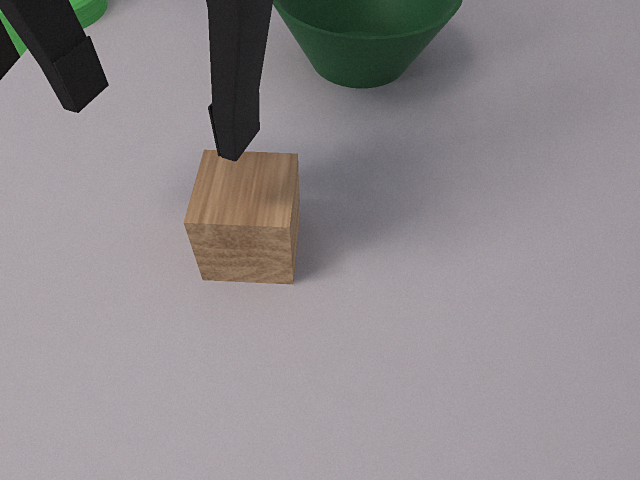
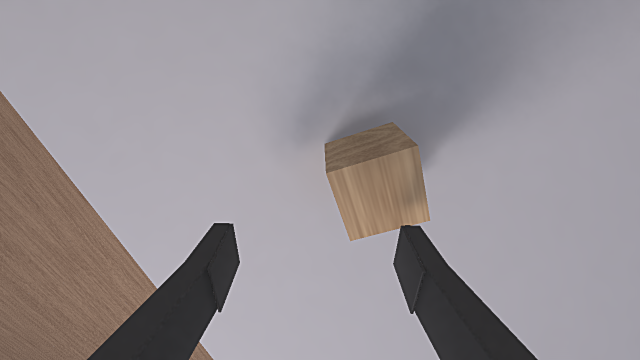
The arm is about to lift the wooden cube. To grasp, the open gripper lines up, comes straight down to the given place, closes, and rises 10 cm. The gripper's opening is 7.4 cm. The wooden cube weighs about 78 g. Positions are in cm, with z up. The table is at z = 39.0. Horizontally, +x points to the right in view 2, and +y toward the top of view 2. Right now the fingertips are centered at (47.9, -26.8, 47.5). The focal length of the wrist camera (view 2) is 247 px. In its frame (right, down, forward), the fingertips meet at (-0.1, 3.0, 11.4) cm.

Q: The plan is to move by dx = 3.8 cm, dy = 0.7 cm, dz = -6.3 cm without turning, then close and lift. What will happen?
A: It's held firmly, and lifts cleanly.

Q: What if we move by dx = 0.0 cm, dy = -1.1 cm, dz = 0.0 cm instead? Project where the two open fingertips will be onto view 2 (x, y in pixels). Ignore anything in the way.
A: (240, 260) and (393, 262)

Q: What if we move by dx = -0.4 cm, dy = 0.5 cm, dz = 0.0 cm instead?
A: (226, 234) and (389, 236)

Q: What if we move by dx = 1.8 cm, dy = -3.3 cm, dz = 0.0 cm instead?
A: (281, 292) and (423, 293)
